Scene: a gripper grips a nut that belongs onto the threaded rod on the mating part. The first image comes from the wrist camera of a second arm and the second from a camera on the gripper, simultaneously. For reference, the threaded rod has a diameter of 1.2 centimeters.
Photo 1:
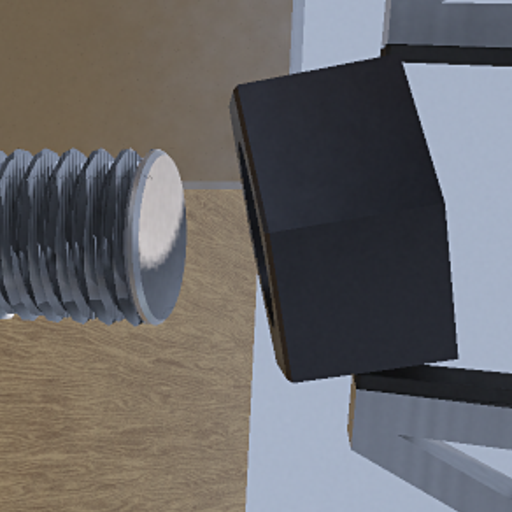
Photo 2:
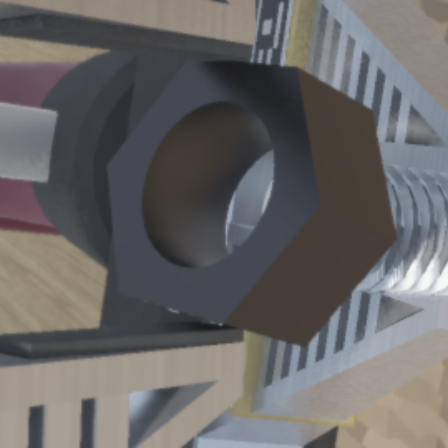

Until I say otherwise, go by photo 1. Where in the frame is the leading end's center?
[255, 234]

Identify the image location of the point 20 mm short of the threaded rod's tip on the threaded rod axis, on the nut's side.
[499, 244]

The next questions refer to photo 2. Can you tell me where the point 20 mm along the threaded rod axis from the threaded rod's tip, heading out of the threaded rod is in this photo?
[86, 194]

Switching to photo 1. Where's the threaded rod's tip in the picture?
[163, 237]

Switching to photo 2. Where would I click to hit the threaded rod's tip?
[296, 219]

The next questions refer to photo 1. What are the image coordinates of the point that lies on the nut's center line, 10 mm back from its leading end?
[411, 207]

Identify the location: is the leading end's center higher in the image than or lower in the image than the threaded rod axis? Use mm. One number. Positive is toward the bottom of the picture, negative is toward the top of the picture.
-0.3

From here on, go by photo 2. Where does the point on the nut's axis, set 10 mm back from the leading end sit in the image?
[207, 184]

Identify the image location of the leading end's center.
[287, 217]

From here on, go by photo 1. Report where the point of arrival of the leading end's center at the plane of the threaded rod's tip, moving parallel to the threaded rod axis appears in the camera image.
[186, 233]

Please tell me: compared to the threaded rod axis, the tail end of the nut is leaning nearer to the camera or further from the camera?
Further

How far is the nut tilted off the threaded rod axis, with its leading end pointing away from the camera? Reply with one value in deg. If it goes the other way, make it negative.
-15

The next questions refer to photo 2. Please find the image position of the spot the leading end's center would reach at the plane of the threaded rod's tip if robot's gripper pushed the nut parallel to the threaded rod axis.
[334, 223]

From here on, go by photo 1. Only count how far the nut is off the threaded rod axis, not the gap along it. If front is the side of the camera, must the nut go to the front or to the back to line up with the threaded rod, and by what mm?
To the front, 5.4 mm.
